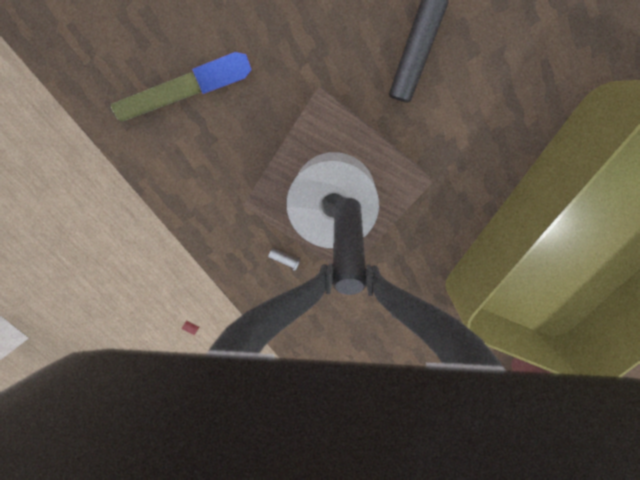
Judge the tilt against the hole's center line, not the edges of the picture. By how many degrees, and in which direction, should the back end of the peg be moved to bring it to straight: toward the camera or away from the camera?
20°, toward the camera
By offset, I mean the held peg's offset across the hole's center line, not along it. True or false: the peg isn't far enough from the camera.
True
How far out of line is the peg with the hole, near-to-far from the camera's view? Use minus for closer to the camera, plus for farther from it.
-2.9 mm
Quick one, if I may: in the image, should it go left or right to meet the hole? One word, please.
left
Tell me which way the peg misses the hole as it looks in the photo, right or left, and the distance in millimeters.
Right, 10.3 millimeters
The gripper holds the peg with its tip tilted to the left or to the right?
The tip is tilted to the left.
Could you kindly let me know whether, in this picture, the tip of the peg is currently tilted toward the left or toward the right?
The tip is tilted toward the left.
